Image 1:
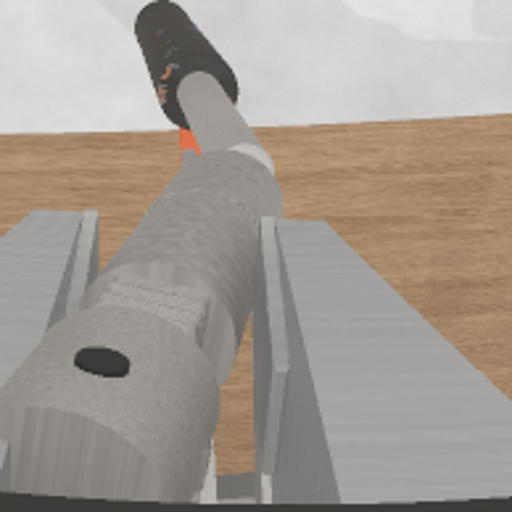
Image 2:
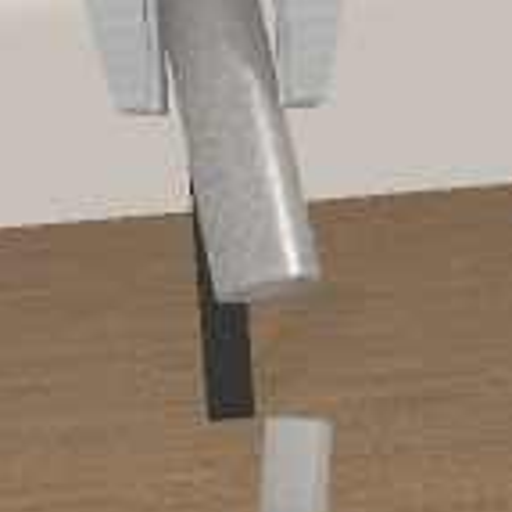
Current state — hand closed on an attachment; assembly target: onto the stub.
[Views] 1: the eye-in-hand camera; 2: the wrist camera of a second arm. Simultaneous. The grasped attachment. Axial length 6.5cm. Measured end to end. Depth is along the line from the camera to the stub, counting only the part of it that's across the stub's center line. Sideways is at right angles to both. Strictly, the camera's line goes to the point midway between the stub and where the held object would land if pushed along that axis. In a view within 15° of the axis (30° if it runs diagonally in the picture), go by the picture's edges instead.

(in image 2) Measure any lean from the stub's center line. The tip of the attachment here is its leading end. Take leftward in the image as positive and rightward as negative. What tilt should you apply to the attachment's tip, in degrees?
15°

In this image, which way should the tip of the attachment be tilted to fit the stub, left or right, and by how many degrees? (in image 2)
Left, 15 degrees

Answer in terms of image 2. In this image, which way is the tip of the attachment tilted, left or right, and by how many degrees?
Right, 15 degrees

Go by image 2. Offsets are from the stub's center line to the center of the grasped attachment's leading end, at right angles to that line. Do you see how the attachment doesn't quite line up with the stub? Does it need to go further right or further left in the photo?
It needs to go further right.

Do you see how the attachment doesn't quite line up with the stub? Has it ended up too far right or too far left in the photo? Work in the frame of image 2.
It's ended up too far left.
